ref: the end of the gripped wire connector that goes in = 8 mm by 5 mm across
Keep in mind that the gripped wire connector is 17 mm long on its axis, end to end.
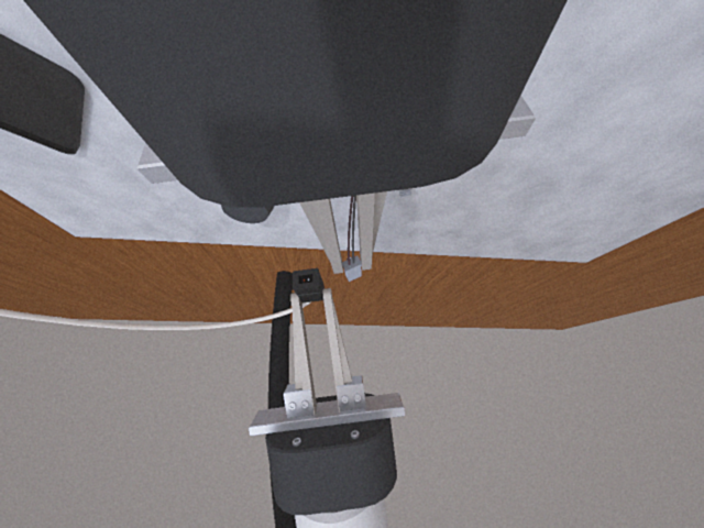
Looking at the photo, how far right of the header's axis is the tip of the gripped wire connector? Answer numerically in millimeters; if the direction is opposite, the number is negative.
26.9

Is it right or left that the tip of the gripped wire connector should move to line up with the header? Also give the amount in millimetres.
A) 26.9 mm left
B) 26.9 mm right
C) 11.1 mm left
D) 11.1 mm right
A

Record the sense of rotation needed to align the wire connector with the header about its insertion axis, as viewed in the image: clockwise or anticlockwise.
clockwise

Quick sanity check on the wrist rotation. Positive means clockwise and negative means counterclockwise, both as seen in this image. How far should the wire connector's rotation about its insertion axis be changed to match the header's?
18°

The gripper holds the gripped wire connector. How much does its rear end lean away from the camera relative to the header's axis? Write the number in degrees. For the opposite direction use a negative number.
-3

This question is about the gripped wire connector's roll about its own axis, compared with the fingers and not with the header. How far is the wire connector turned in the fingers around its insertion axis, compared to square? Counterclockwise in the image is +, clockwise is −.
18°

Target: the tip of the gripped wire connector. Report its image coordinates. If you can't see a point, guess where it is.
(353, 275)

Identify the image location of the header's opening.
(305, 278)

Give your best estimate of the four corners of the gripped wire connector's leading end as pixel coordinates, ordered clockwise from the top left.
(345, 274), (357, 268), (361, 276), (349, 281)

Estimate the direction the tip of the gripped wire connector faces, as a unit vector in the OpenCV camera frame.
[0.06, 0.41, 0.91]

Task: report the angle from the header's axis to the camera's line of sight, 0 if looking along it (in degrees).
27

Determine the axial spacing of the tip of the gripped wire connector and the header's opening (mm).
0.4

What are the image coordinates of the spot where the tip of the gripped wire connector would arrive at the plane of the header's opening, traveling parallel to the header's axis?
(353, 275)
